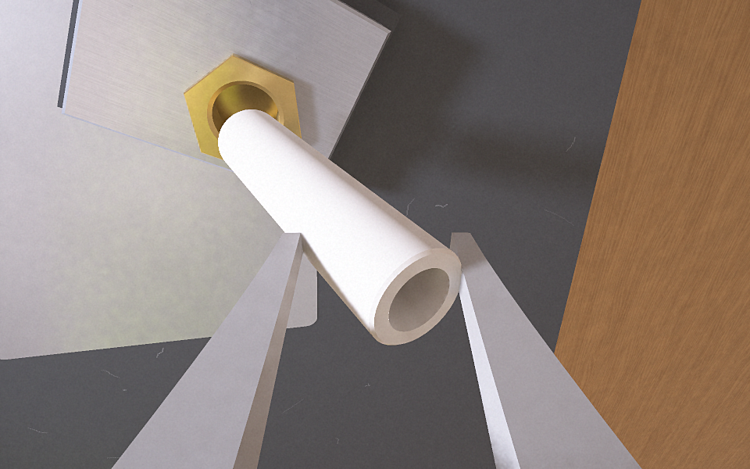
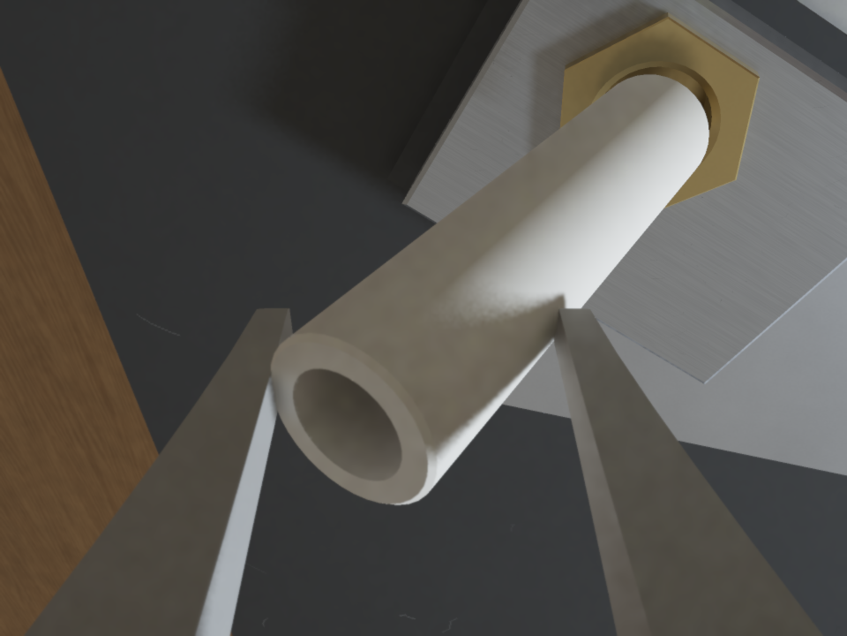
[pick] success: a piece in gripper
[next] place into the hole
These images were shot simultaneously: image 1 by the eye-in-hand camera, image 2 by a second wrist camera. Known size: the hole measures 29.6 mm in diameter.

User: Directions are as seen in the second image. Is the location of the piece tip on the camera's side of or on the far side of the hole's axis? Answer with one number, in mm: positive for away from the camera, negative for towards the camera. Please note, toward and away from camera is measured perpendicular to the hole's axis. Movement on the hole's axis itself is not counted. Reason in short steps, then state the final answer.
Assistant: The second image: tip at (649, 133), hole at (651, 126)
The first image: tip at (251, 142), hole at (246, 118)
Let g be the gap along the axis, d the offset away from the second image's camera, and s the offset to the right in the second image
s ≈ -0.8 mm
In the second image it looks 1.5 mm out along the axis: 0.36 g + 0.93 d = 1.5
In the first image it looks 9.3 mm out along the axis: 0.33 g - 0.84 d + 0.43 s = 9.3
Solving: g = 16.8 mm, d = -4.9 mm
Answer: -4.9
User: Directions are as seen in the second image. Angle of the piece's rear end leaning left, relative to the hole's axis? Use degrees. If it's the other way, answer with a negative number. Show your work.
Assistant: Tip at (649, 133)
50 mm back along its center line: (561, 218)
If it were straight, that would be at (654, 234)
The difference has a component of 92.4 px left
At about 5.41 px/mm, that's 92.4 / 5.41 = 17.1 mm
Its rear end leans asin(17.1 / 50) = 20° that way, so its tip points right
Answer: 20
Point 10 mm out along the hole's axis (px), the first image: (245, 126)
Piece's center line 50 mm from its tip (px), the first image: (300, 187)
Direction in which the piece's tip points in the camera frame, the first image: [-0.55, -0.48, 0.69]
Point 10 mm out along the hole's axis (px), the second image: (652, 141)
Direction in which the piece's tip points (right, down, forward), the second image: [0.55, -0.50, 0.67]
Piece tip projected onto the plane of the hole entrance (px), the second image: (647, 108)
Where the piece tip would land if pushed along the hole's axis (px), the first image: (252, 128)
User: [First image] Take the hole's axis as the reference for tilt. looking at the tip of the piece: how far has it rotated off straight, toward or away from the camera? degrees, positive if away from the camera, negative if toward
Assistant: +5°
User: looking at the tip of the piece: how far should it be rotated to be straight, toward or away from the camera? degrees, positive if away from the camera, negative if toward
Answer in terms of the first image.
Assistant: -5°
